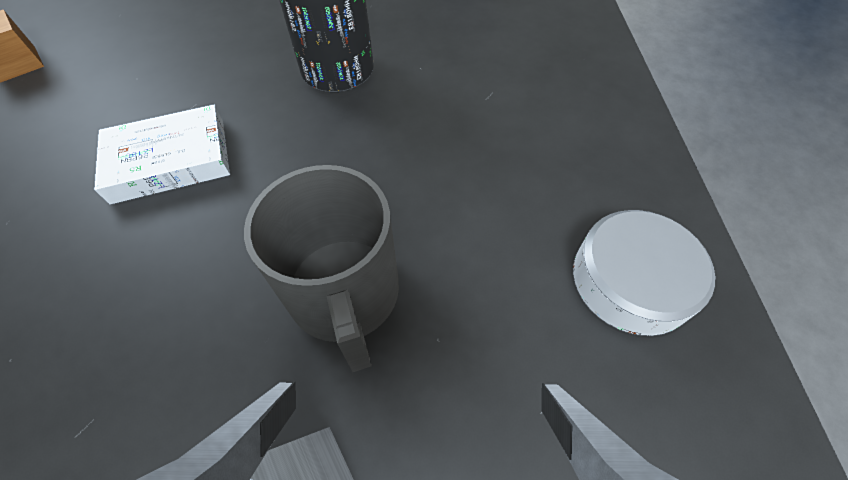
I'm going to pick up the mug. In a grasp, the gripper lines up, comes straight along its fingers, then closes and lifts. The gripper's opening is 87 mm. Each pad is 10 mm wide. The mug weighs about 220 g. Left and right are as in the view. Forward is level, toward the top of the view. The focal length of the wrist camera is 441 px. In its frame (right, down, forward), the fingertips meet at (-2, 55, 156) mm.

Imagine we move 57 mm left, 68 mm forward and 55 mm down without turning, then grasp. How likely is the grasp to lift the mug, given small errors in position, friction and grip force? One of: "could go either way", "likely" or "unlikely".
could go either way
